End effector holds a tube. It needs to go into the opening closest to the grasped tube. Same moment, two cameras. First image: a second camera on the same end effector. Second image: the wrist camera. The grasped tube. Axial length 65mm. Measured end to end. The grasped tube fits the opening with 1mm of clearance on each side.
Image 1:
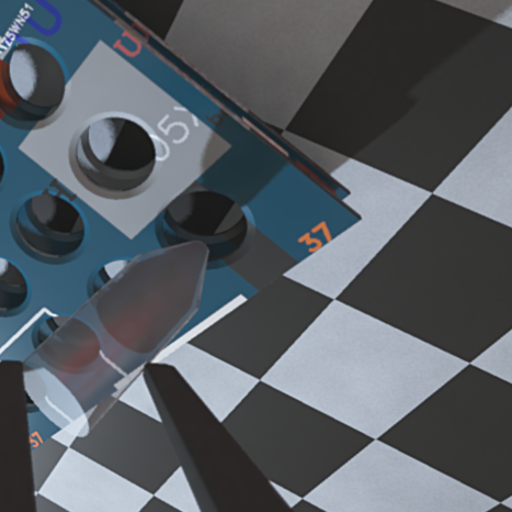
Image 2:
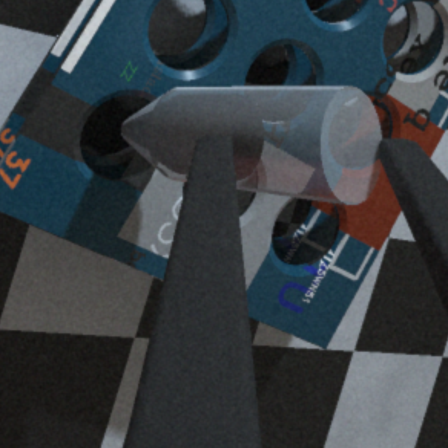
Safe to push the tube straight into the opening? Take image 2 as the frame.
No. Swing the tube's tail end 25° to the left and 13° toward the bottom of the picture, pivoting on its tip. Move the tube 0.0042 m toward the bottom of the picture. Then guide it straight in.

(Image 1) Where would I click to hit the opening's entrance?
[203, 229]

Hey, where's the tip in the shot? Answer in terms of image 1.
[200, 248]

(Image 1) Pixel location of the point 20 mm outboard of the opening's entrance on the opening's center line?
[200, 264]

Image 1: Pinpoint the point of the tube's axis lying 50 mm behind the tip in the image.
[92, 357]

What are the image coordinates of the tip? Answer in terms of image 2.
[129, 129]

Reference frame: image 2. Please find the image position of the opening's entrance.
[125, 140]

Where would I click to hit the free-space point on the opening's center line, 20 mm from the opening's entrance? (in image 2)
[147, 171]

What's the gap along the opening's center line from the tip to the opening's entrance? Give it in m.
0.0038 m

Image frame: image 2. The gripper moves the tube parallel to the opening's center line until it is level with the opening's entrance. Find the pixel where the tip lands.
[125, 124]

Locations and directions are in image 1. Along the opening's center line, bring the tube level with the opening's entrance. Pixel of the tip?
[200, 241]
